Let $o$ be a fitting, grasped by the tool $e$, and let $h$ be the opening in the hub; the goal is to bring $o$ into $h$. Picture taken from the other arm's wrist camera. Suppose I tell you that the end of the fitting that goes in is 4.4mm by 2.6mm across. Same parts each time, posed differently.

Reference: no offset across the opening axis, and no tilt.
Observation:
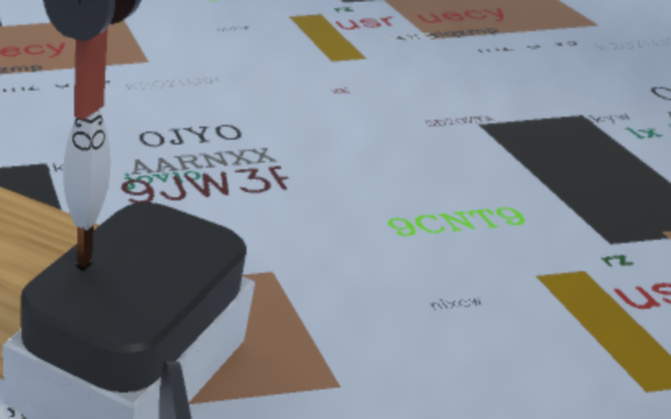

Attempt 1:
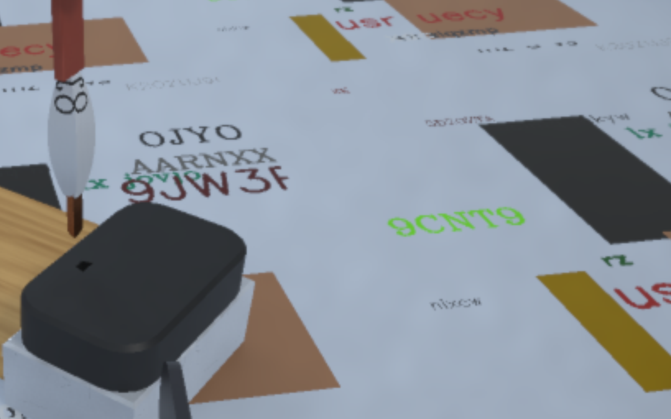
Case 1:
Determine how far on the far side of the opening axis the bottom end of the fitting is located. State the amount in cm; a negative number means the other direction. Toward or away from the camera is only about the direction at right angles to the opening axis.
0.2
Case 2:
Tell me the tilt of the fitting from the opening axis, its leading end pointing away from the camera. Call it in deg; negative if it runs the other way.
-1.0

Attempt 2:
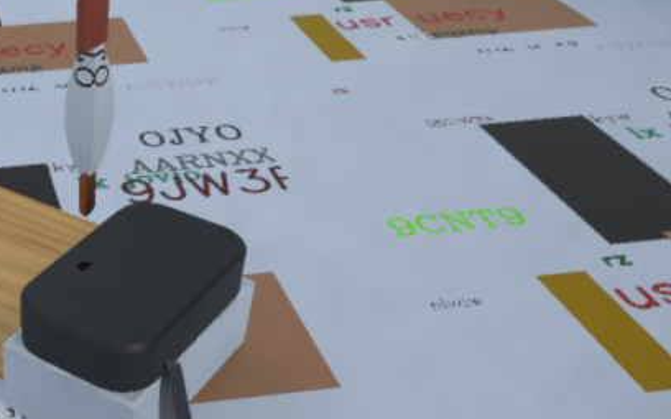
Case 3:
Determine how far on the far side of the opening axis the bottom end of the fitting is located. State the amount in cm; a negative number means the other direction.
0.0
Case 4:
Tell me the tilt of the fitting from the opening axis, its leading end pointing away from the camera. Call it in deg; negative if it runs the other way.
-0.5
